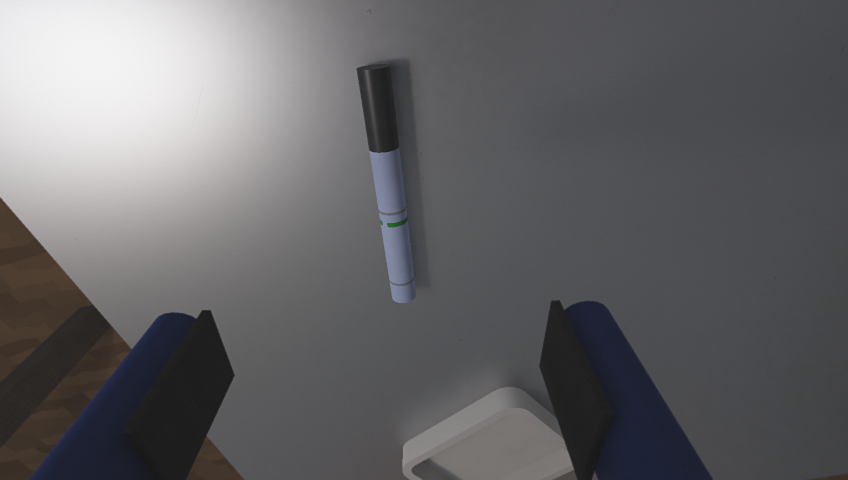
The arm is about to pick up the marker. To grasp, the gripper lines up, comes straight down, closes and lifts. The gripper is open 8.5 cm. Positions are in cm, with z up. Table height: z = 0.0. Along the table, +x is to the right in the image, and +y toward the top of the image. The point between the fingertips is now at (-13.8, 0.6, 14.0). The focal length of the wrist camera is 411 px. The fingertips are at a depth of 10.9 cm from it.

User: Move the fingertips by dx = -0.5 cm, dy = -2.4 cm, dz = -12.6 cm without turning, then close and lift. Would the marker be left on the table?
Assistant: Yes.

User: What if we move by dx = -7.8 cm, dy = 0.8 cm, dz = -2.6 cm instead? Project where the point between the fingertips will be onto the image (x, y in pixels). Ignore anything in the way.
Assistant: (134, 262)

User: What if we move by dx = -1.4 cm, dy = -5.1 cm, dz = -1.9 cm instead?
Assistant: (355, 404)

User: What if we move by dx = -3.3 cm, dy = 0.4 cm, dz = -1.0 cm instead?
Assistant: (268, 303)

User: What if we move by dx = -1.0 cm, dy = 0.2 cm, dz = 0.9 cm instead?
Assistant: (342, 359)

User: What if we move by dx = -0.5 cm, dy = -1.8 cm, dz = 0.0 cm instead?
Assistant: (371, 385)

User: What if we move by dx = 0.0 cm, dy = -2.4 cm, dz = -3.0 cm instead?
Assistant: (393, 327)

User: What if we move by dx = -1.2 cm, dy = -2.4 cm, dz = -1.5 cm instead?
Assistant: (354, 361)
